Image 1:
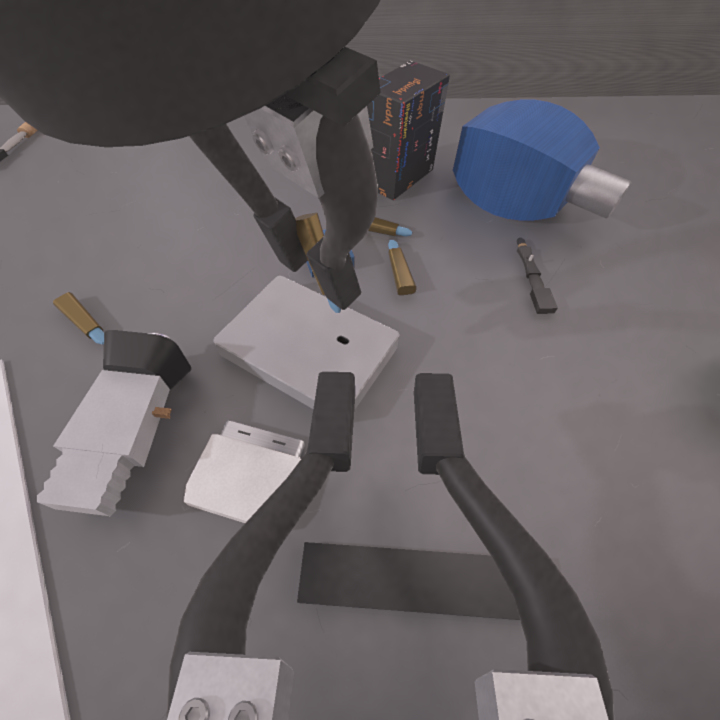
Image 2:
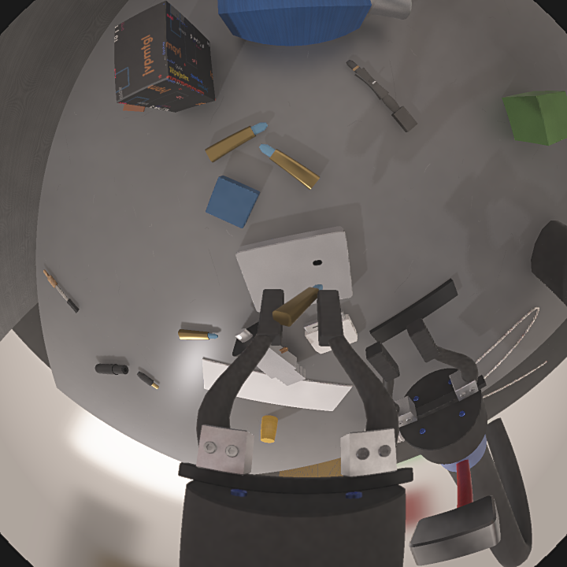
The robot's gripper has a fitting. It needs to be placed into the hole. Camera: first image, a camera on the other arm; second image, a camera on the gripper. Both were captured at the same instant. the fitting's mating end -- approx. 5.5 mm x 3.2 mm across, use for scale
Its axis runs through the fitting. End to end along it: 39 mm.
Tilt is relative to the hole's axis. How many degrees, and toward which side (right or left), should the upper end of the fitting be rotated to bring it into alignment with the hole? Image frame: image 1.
16.0° to the right

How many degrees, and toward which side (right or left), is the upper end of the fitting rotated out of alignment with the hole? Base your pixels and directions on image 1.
16.0° to the left

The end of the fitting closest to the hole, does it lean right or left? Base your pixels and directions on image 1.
It leans right.

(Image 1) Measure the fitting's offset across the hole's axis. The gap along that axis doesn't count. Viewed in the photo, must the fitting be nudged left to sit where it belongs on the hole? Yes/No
No

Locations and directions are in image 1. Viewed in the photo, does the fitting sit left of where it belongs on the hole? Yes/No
Yes

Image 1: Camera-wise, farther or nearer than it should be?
Nearer

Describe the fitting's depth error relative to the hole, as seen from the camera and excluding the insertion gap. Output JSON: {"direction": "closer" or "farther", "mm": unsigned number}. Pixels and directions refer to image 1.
{"direction": "closer", "mm": 2.5}

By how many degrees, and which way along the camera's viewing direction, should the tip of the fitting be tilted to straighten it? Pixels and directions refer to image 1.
26.6° away from the camera

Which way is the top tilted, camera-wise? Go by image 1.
Away from the camera.
